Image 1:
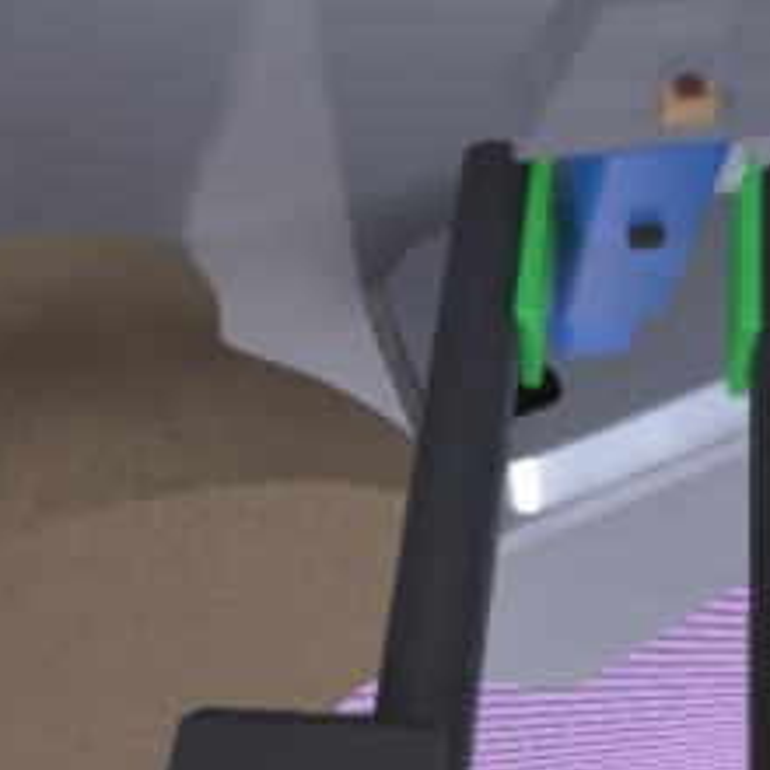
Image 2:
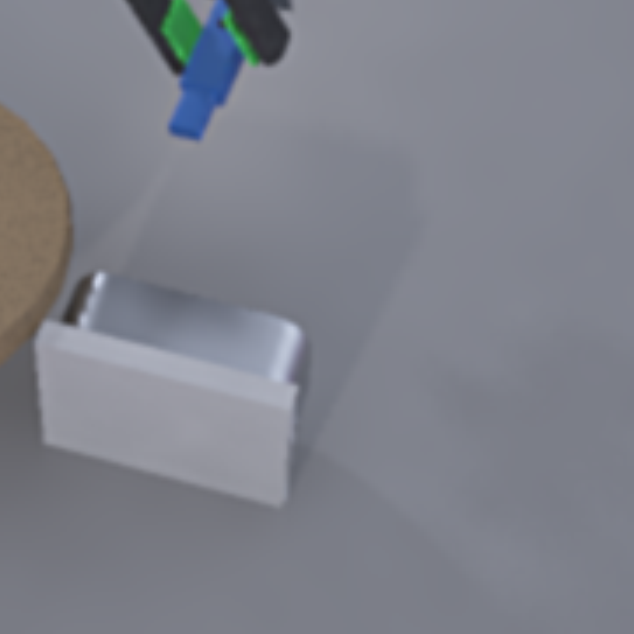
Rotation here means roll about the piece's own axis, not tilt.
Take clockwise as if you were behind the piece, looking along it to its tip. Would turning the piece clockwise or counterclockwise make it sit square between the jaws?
Clockwise

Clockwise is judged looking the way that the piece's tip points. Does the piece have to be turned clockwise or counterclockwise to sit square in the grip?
Clockwise

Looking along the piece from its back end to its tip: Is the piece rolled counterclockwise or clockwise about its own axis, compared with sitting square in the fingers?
Counterclockwise
